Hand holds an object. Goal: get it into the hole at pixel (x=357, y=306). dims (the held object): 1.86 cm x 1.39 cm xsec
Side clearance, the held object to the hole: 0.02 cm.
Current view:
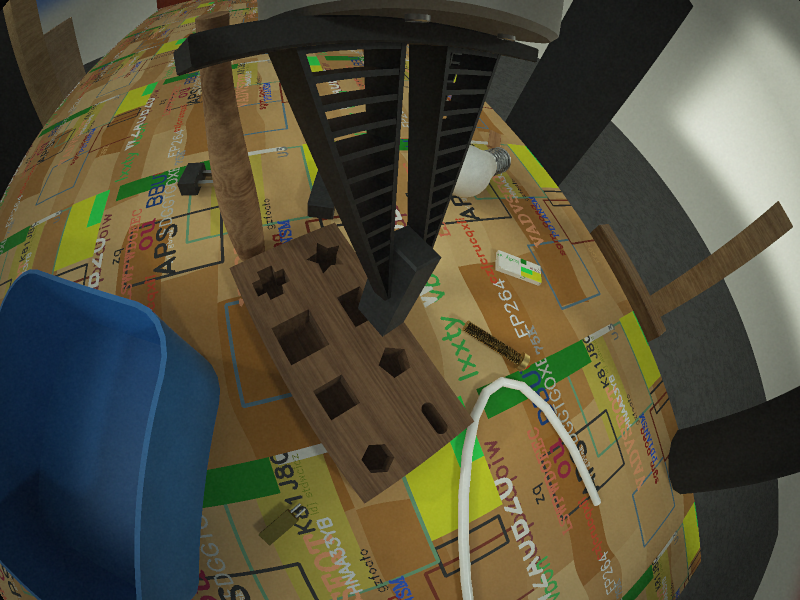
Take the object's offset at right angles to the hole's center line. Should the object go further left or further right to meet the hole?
left
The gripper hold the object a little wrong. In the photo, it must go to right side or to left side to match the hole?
Left side
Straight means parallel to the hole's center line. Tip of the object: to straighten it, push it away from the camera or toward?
Away
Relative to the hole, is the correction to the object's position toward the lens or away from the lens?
Away from the lens
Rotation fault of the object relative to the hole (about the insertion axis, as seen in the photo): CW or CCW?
CCW
